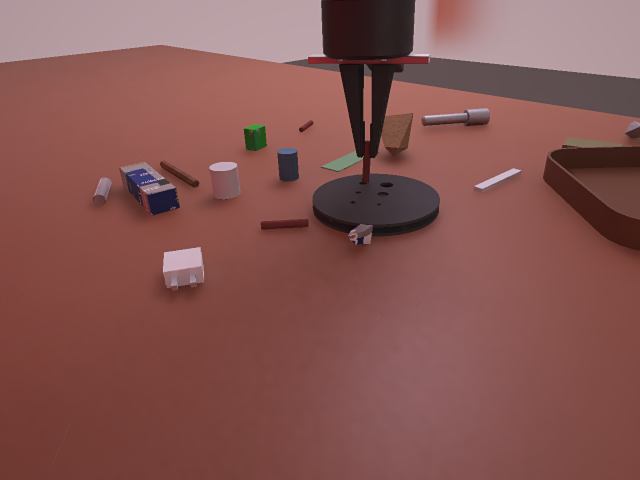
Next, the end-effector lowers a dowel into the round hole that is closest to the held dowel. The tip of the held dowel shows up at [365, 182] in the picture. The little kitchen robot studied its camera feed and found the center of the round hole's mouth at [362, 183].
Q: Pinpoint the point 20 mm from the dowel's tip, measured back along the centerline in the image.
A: [366, 161]
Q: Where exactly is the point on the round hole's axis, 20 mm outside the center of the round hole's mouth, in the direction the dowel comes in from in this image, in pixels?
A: [363, 162]
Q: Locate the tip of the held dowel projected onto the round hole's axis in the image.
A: [362, 181]
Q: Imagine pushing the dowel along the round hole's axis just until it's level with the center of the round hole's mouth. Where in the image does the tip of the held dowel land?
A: [365, 183]
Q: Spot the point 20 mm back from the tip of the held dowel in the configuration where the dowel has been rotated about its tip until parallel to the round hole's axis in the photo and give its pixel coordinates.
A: [365, 161]
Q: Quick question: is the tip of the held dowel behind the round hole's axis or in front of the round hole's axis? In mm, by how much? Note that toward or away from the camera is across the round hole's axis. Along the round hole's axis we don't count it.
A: Hard to tell from this view: somewhere between 10.0 mm in front and 1.0 mm behind. I'd look again from closer, or from another side.
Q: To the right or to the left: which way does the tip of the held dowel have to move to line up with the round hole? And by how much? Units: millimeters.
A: 2.6 mm left
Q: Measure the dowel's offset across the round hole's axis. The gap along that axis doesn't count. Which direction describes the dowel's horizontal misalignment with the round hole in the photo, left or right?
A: Right
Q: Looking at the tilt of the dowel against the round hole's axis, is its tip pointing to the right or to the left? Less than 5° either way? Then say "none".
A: none
